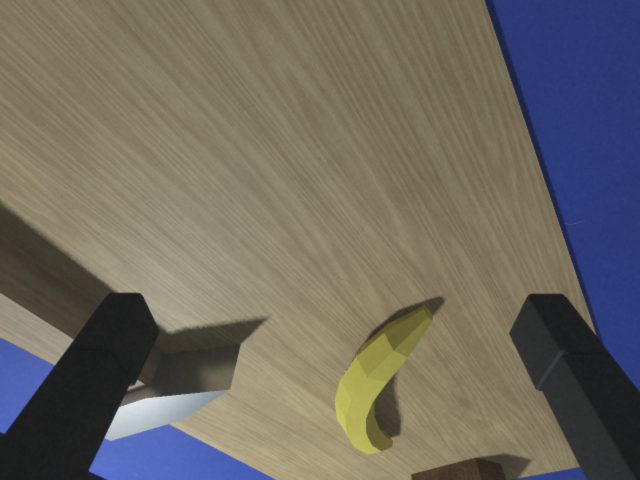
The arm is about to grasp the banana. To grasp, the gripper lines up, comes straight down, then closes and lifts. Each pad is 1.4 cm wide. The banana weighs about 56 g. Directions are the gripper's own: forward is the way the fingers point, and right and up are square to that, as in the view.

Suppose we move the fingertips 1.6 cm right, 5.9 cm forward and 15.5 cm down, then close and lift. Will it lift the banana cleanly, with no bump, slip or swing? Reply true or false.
true

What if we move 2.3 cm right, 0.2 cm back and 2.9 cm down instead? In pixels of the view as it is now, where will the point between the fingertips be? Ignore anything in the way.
(402, 378)

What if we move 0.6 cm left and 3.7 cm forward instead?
(315, 233)
